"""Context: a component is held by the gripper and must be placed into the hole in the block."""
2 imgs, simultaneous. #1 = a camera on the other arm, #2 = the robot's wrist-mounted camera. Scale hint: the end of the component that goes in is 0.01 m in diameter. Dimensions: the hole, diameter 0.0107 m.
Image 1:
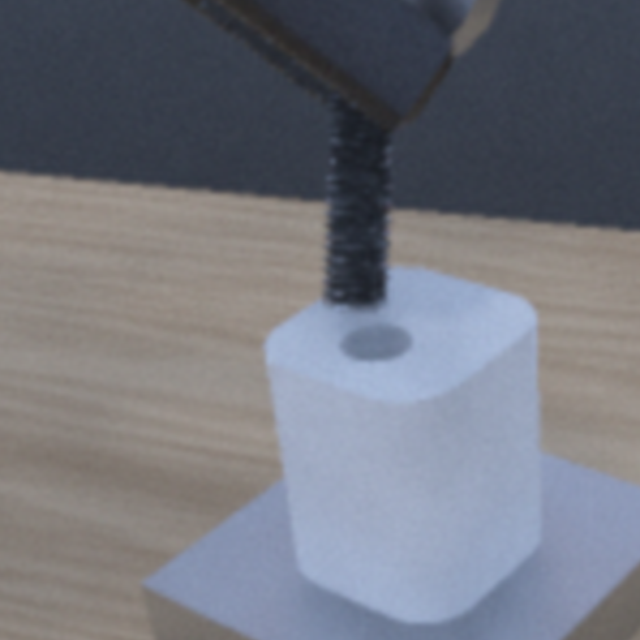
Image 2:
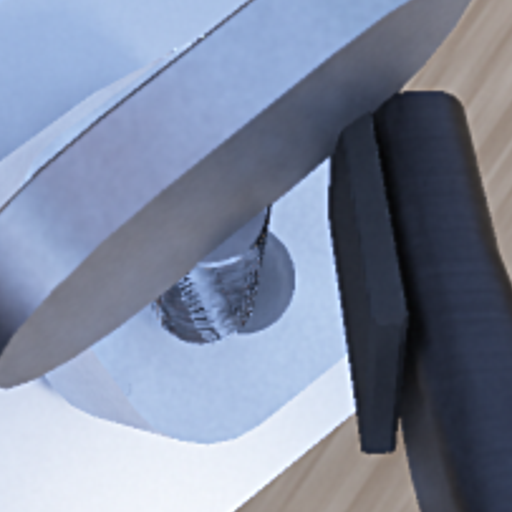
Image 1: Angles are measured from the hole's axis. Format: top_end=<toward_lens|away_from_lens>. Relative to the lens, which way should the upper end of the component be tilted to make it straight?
top_end=toward_lens

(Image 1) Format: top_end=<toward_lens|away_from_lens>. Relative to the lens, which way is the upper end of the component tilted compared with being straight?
top_end=away_from_lens

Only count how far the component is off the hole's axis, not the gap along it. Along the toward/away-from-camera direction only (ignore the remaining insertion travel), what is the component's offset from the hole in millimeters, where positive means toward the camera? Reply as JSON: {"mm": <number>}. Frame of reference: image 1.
{"mm": -5}

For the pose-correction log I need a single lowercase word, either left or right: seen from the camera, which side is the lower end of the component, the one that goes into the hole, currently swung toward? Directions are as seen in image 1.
left

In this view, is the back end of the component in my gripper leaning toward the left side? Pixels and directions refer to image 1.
No

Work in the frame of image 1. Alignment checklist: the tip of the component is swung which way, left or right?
left

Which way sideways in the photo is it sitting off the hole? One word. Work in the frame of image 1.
left

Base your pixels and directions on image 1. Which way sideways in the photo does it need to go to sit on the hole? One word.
right
